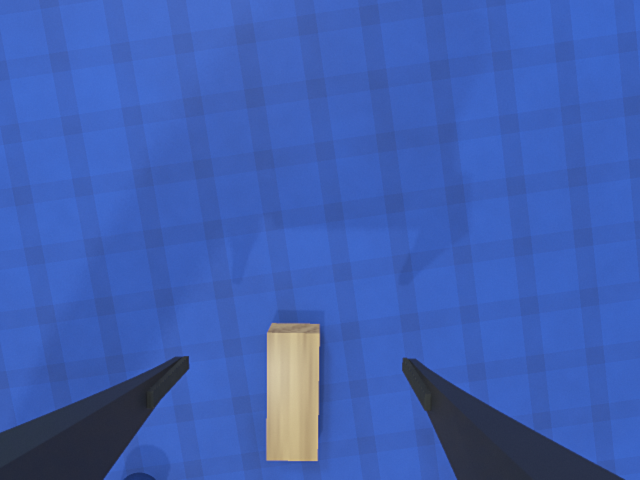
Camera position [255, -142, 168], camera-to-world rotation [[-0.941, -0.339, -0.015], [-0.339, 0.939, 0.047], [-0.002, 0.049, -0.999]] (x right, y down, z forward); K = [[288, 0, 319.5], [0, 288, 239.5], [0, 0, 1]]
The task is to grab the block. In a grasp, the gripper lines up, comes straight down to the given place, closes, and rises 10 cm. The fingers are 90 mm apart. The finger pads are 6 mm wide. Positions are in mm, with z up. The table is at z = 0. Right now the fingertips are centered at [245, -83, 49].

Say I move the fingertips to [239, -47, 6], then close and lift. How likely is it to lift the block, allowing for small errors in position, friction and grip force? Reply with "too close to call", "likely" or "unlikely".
likely

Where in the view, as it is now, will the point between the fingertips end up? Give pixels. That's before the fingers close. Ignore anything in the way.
[290, 389]

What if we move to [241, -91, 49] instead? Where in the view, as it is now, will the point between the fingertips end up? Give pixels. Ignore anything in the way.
[311, 349]

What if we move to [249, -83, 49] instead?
[288, 360]

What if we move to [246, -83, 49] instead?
[295, 362]

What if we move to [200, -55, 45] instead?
[372, 453]
